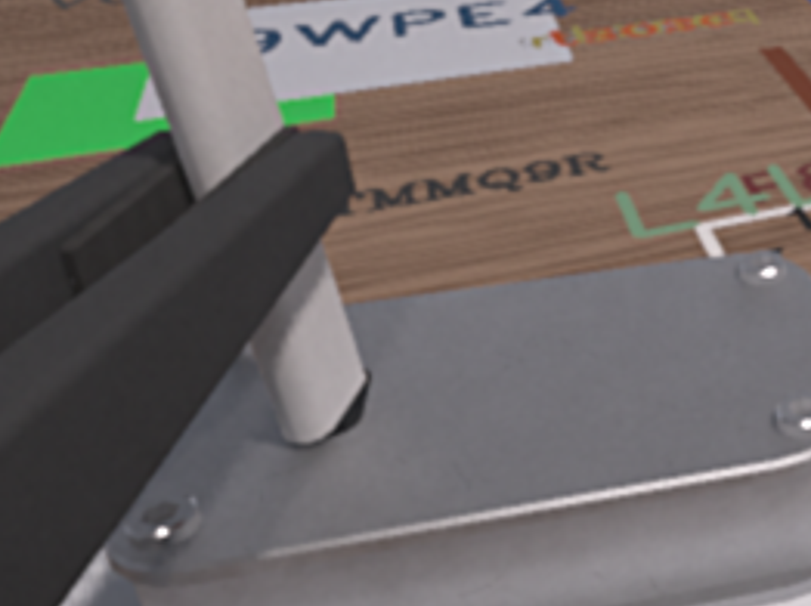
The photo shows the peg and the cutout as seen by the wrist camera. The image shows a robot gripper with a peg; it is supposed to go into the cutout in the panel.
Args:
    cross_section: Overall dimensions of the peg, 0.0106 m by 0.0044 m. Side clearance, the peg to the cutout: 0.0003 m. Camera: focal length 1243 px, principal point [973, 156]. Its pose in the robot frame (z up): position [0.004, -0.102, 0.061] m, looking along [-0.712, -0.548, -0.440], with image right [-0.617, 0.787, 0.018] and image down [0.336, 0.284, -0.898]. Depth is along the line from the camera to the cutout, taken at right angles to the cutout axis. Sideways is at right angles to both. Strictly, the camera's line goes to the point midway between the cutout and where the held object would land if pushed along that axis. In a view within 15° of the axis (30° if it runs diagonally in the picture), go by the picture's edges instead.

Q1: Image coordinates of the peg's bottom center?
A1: [327, 410]
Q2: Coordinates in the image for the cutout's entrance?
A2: [338, 400]
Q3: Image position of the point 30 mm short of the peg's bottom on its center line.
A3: [229, 125]
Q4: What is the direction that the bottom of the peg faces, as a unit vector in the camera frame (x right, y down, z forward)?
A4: [0.03, 0.88, 0.47]
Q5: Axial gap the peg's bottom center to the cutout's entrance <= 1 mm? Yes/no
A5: yes
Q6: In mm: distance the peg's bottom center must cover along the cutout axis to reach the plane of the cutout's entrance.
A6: 0.3 mm
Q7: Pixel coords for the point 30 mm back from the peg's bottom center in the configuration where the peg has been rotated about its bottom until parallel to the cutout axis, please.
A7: [251, 120]
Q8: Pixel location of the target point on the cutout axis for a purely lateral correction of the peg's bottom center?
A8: [338, 398]
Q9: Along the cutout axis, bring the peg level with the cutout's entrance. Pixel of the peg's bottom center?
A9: [328, 413]
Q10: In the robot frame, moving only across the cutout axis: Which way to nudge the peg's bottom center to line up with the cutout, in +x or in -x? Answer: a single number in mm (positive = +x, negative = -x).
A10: -1.6
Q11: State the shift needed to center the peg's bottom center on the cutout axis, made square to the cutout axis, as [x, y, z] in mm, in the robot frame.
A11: [-1.6, -1.1, 0.0]
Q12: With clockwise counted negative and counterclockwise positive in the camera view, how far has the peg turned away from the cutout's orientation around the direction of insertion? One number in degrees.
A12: -16°
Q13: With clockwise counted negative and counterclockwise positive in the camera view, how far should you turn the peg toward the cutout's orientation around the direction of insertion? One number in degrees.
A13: +16°
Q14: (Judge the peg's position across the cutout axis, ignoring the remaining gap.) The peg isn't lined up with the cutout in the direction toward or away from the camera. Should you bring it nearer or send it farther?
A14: Farther
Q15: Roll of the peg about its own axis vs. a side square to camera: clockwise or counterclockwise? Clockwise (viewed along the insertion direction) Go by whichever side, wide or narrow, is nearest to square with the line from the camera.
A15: clockwise
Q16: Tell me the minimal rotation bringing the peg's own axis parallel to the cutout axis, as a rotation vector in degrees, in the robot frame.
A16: [-1, -3, 0]
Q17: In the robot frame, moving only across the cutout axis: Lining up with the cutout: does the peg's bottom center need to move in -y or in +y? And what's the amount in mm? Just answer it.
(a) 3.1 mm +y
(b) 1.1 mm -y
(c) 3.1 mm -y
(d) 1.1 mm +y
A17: b
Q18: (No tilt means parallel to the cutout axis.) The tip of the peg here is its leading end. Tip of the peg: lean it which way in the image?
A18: Left
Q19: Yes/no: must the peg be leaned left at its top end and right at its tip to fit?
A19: no
